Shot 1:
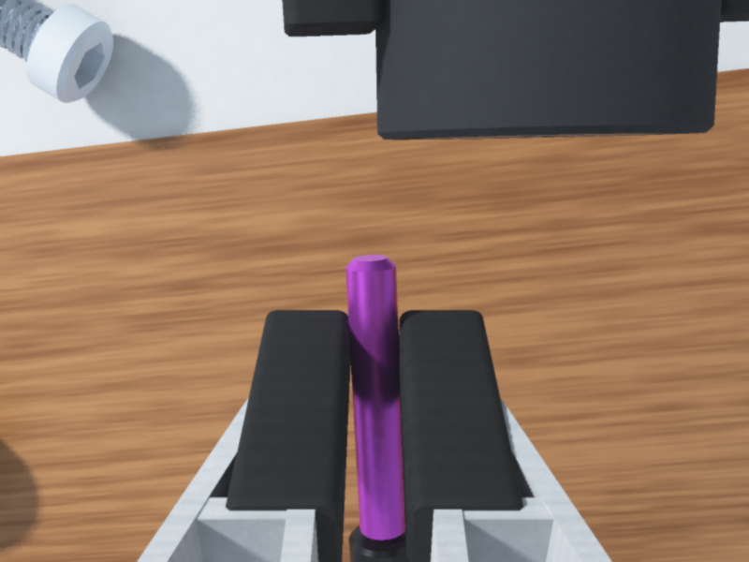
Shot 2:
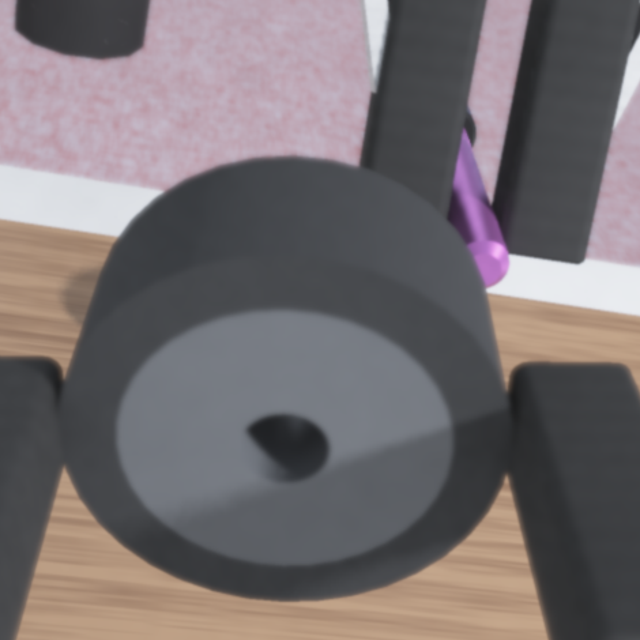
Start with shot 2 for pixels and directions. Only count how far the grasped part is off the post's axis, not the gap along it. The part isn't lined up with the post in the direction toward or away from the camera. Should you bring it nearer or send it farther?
Farther
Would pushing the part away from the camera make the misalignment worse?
No
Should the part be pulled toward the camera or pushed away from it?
pushed
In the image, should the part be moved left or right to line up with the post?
Right
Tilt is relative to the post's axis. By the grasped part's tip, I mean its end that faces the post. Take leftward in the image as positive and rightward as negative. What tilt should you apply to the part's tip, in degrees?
2°
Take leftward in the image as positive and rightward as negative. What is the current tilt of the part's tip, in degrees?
-2°
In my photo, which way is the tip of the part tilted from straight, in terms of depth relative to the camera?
Toward the camera
